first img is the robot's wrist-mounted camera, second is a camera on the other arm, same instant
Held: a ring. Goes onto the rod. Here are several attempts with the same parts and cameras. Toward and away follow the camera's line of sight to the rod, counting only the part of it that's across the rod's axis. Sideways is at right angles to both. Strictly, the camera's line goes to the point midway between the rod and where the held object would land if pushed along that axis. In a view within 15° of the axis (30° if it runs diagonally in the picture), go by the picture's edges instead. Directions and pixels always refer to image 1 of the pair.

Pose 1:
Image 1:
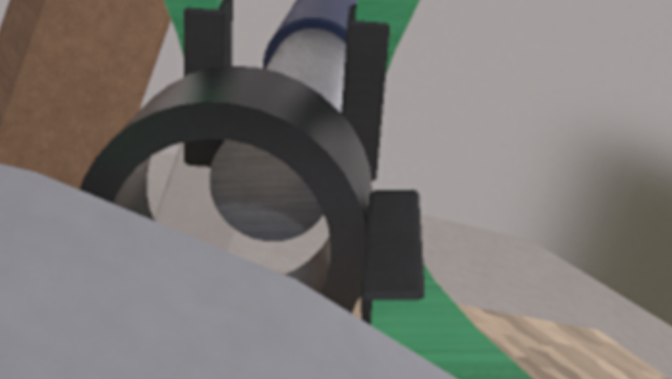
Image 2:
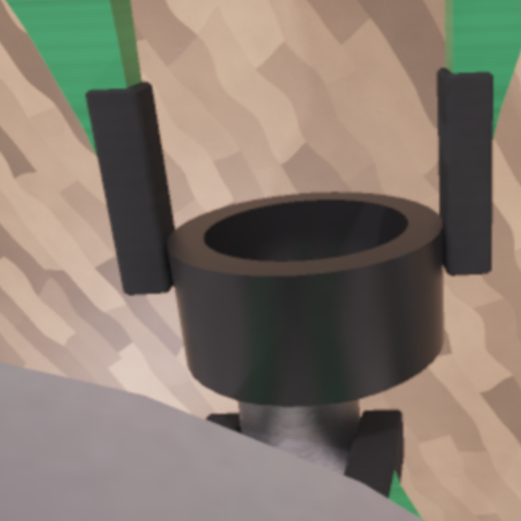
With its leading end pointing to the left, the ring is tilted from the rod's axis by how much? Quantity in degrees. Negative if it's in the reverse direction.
0
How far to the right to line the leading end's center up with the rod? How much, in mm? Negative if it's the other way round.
+3
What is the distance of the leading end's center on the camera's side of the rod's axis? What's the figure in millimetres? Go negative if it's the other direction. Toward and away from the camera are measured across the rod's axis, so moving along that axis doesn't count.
-1
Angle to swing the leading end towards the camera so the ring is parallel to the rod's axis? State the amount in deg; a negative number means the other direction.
0
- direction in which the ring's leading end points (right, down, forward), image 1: [0.08, -0.20, 0.98]

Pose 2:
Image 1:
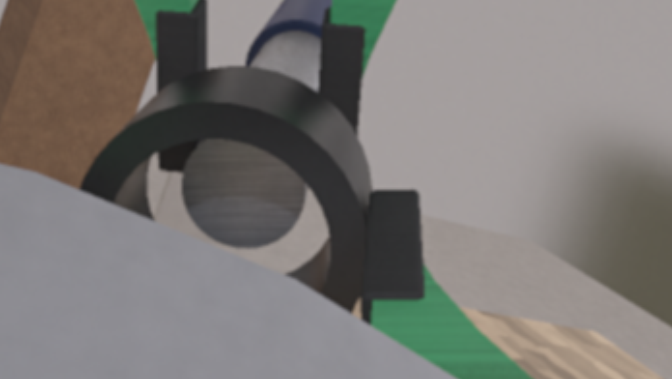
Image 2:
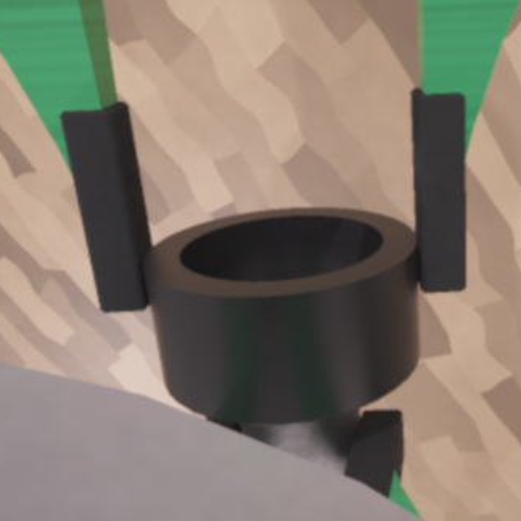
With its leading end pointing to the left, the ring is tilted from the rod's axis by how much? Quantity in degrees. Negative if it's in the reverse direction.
0
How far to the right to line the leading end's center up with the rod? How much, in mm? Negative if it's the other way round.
0
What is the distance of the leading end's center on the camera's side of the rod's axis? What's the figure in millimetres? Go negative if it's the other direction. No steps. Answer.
0
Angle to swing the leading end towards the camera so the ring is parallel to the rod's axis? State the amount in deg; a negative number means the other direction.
0
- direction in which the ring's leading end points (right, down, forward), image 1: [0.08, -0.20, 0.98]

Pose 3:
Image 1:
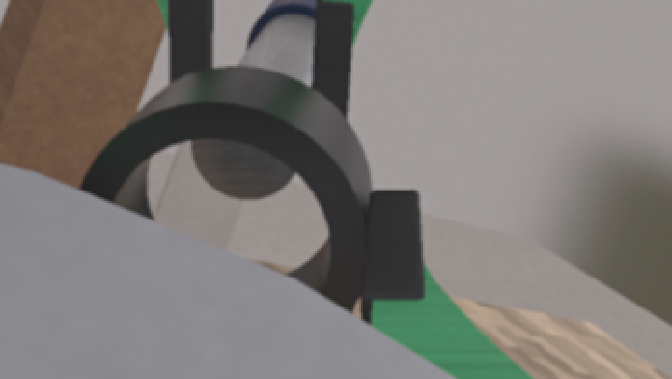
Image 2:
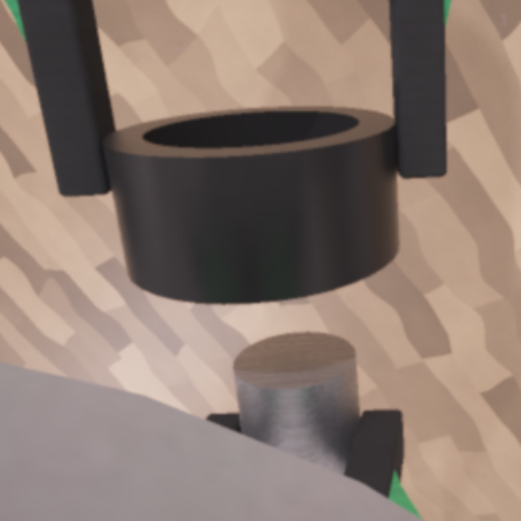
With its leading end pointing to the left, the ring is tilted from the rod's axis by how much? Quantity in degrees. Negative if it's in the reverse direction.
0
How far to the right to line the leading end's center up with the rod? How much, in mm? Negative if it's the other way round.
-2
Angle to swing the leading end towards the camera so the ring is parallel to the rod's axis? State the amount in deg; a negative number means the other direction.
0
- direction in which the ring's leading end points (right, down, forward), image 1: [0.08, -0.20, 0.98]

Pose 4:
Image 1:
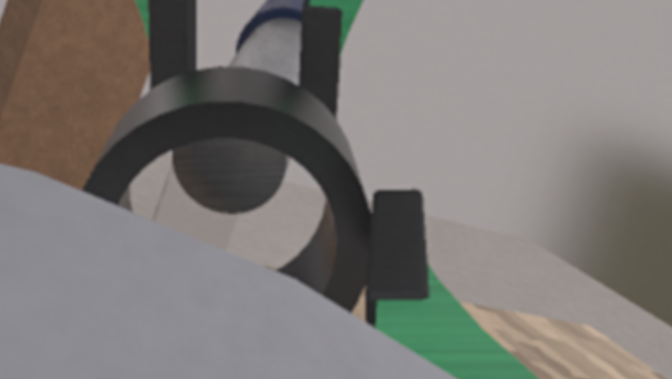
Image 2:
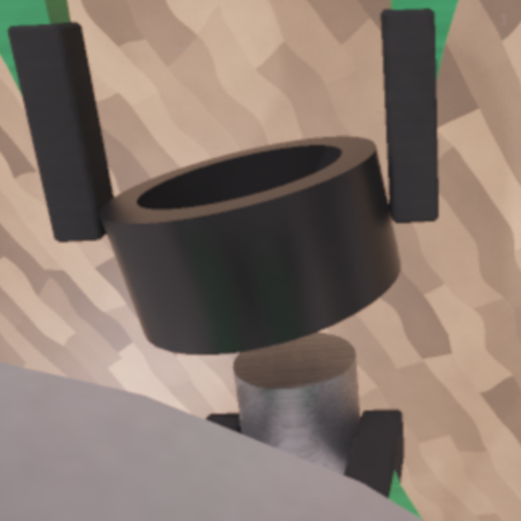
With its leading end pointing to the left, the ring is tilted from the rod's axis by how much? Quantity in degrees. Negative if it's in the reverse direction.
+8
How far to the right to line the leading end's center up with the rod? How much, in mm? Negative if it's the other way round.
-2
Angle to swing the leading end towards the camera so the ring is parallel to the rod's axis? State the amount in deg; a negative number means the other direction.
+5
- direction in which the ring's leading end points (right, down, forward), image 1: [-0.08, -0.19, 0.98]

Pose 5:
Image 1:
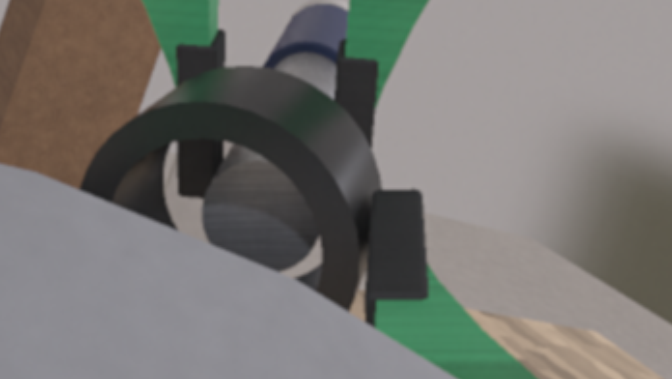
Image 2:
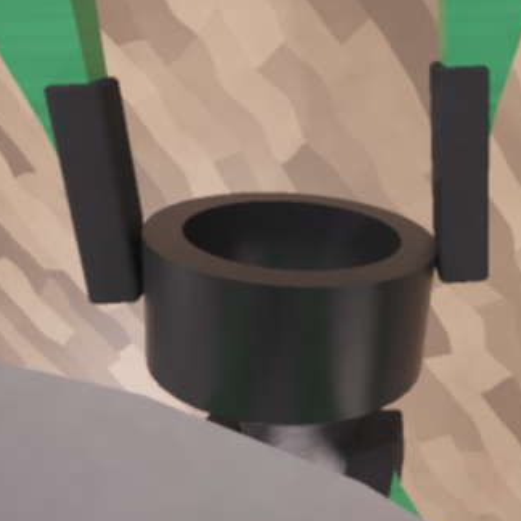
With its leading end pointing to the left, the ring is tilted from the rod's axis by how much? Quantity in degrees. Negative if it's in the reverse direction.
-8
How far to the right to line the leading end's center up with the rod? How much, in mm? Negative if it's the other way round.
+2
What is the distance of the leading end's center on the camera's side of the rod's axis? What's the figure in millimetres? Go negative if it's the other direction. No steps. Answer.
+6
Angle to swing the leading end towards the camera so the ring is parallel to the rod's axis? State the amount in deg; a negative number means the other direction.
-3
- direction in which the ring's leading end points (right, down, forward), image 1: [0.22, -0.20, 0.95]

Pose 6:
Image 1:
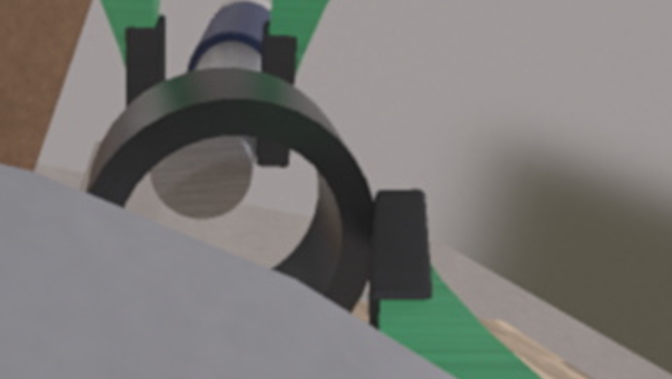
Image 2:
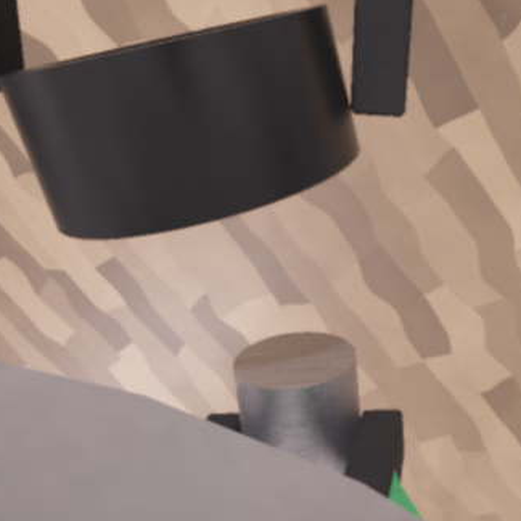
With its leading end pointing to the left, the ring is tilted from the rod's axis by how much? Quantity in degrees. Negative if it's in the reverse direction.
+9
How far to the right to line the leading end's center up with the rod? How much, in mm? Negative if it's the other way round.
-4
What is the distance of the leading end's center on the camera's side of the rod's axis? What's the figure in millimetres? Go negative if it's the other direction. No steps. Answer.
+9
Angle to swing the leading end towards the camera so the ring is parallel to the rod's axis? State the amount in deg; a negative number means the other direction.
+4
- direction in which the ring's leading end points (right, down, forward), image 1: [-0.18, -0.17, 0.97]
